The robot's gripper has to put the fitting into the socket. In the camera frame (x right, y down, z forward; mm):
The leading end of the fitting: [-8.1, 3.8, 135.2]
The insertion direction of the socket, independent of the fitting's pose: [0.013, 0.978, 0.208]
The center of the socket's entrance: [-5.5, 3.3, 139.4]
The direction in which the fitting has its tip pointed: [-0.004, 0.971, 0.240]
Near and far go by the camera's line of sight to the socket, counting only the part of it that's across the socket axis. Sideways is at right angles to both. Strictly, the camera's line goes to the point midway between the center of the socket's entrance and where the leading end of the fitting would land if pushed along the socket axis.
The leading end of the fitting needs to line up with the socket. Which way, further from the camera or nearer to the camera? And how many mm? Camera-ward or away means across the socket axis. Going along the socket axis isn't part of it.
4.1 mm further
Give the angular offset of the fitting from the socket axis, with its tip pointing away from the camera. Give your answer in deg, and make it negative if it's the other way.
+2
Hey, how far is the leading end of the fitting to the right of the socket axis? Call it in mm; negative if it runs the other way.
-2.8
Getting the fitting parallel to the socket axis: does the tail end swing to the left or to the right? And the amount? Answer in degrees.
1° left
